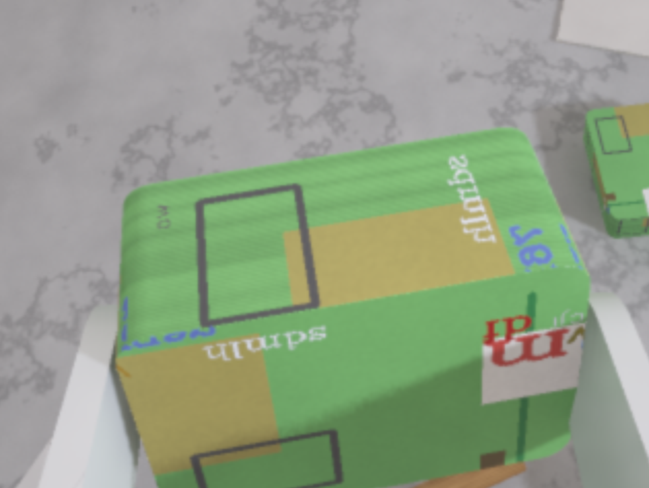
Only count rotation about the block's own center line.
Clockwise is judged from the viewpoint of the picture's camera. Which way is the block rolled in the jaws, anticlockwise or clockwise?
Anticlockwise
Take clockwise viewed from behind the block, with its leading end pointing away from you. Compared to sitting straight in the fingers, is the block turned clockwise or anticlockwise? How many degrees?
Anticlockwise, 4°
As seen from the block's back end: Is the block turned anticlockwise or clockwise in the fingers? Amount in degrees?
Anticlockwise, 4°
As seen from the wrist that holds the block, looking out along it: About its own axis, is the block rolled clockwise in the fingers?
No
